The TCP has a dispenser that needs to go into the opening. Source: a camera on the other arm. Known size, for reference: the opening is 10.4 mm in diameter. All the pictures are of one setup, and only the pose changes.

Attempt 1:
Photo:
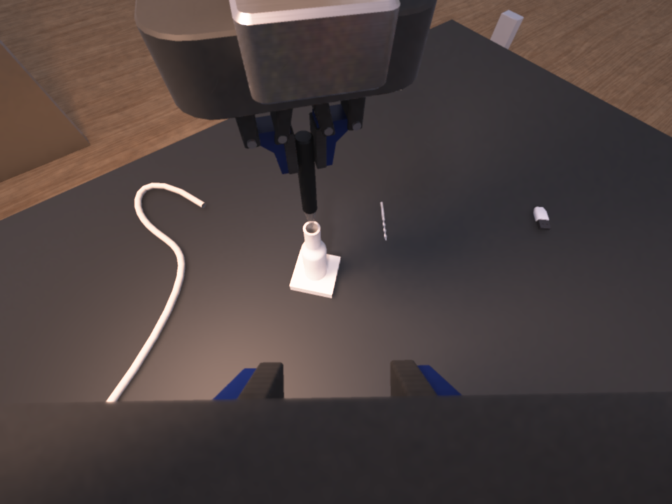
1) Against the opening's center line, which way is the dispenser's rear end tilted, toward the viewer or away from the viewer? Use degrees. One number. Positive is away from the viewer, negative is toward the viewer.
0

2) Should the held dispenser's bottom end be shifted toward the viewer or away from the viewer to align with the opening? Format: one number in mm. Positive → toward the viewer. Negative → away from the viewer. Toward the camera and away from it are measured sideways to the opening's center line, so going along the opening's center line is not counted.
0.0

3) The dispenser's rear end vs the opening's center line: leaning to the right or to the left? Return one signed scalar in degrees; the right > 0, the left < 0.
0

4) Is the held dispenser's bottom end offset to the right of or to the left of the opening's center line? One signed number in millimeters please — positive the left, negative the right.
0.0

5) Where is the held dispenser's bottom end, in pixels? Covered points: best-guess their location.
(311, 226)

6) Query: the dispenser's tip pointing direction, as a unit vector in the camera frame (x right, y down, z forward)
[-0.02, 0.48, 0.88]

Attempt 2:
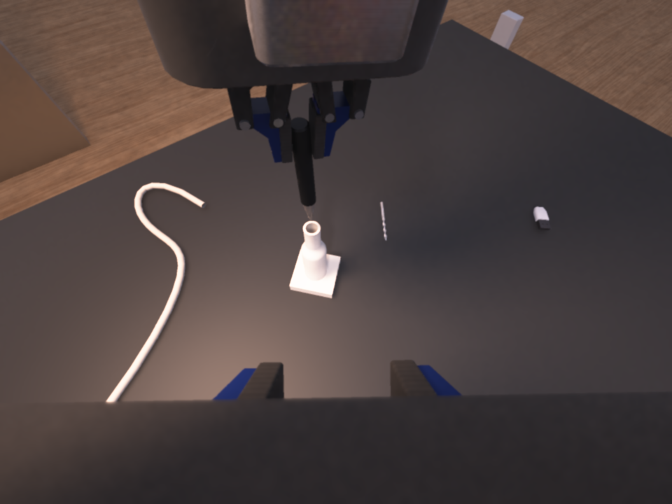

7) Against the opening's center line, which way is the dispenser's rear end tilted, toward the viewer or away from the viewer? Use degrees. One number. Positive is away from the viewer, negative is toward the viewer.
-2

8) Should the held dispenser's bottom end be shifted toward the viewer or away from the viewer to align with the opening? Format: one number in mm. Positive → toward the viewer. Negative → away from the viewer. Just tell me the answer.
0.2

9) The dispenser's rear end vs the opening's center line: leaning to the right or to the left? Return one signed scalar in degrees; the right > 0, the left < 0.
-1

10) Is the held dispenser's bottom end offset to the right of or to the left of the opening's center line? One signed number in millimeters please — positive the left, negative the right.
0.1

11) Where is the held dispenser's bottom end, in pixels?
(310, 219)

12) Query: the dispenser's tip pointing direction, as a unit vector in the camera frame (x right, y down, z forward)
[-0.01, 0.45, 0.89]

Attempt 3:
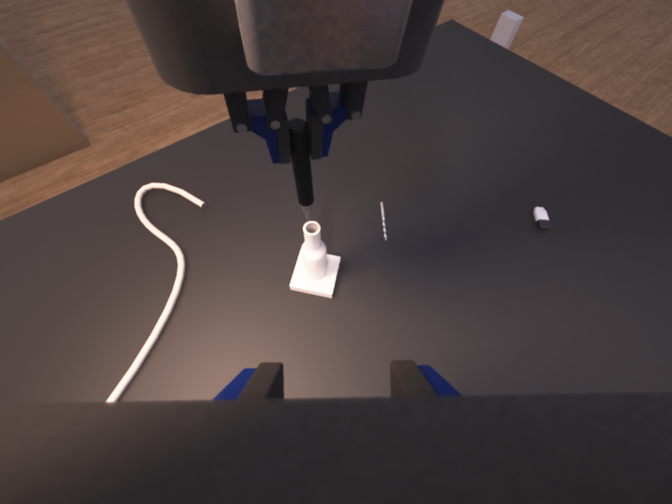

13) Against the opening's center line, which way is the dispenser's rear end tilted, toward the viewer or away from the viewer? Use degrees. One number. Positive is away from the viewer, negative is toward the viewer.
-2

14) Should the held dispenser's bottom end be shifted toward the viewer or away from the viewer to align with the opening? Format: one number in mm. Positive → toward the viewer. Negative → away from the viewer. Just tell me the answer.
0.5

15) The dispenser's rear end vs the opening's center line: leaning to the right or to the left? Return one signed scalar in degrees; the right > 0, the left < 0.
-1

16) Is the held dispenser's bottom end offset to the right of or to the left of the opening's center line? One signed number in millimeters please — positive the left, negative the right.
1.8

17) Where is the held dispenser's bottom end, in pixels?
(308, 219)

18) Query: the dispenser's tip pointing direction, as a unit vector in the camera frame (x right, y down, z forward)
[-0.01, 0.44, 0.90]

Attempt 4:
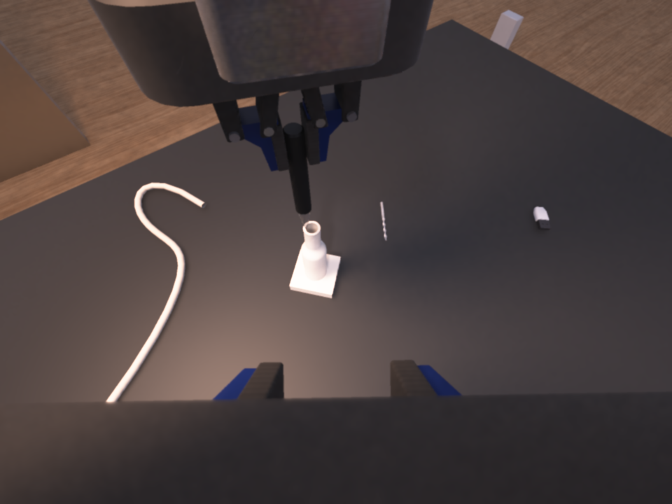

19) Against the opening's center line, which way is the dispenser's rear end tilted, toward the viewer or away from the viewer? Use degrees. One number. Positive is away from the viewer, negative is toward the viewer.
0

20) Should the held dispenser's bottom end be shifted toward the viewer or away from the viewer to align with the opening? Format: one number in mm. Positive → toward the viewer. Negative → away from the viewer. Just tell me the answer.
-8.8

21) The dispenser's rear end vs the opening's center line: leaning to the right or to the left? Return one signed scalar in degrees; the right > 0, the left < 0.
0

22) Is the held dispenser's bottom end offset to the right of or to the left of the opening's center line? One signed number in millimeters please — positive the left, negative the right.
4.2

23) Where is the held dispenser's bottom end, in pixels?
(306, 228)

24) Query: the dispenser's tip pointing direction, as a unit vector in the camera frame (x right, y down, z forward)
[-0.01, 0.48, 0.88]

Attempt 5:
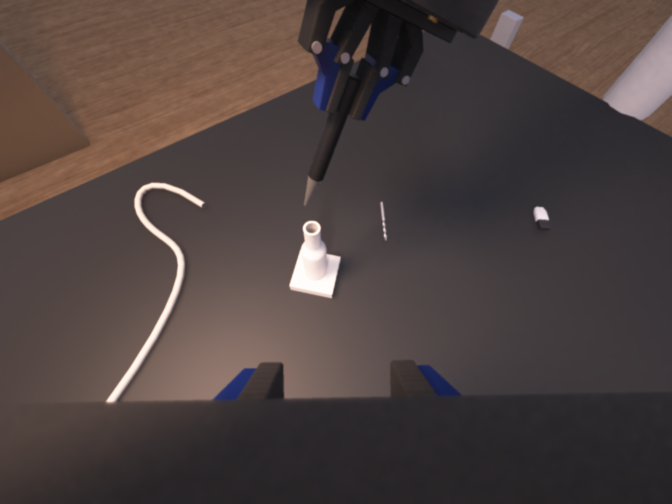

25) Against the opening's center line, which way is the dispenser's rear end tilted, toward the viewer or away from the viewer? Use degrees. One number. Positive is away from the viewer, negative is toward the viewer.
16

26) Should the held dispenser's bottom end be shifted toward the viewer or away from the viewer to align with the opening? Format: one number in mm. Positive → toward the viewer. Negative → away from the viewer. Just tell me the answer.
1.7

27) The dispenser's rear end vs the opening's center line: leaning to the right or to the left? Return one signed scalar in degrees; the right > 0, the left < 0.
22

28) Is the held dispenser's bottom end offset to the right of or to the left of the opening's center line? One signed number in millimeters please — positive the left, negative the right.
3.1

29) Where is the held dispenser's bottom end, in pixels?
(305, 205)

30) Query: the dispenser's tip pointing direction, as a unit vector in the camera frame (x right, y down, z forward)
[-0.35, 0.69, 0.64]

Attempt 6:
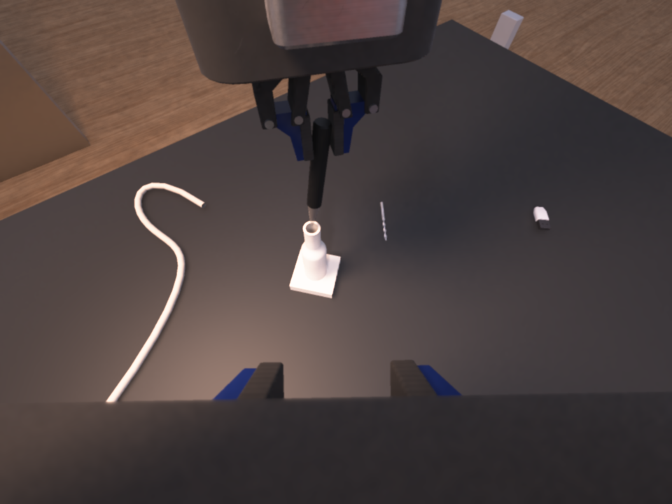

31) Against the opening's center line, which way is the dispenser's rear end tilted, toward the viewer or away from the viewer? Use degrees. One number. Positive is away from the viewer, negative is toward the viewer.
6

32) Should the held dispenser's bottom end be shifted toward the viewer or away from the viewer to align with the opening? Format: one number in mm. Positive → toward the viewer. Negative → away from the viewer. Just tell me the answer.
0.2

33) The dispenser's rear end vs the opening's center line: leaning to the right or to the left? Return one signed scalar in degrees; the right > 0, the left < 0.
7

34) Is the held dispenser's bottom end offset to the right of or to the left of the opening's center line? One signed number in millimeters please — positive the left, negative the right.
-0.3

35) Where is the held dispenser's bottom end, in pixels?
(311, 225)

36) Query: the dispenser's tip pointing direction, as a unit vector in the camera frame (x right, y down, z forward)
[-0.13, 0.58, 0.81]

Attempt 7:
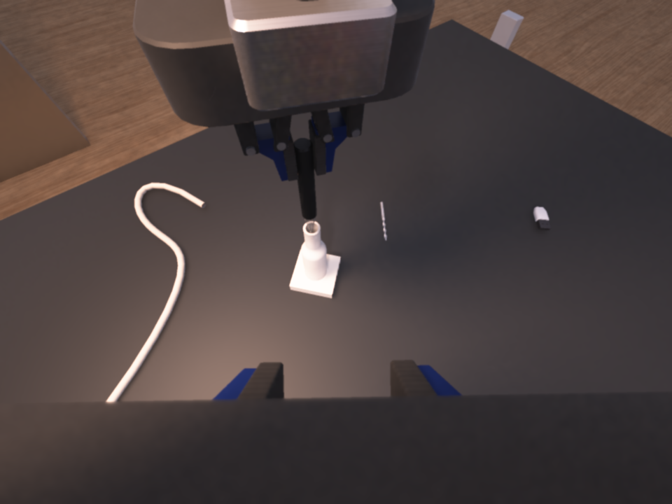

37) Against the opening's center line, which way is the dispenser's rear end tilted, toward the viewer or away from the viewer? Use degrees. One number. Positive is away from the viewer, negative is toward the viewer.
0

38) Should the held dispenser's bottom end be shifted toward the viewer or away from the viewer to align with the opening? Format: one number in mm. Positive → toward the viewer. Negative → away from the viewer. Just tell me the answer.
-3.7

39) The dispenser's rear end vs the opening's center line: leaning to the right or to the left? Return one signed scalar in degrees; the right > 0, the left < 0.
0

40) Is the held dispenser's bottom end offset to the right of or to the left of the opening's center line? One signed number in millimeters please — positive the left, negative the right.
0.7

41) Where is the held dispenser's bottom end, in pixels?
(311, 231)

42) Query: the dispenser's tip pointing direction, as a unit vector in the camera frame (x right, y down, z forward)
[-0.02, 0.48, 0.88]

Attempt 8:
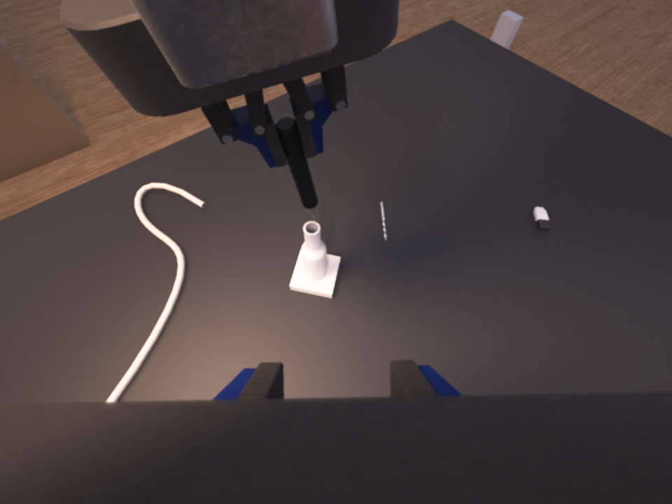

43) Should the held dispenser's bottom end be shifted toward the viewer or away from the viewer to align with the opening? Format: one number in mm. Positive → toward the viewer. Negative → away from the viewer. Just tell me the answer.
-4.8

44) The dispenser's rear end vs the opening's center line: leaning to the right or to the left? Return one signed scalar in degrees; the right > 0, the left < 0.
-8

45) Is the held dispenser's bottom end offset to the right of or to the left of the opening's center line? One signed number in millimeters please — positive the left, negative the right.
-4.1

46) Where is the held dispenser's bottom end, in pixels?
(316, 222)

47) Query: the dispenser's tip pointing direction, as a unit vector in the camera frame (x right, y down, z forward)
[0.12, 0.46, 0.88]
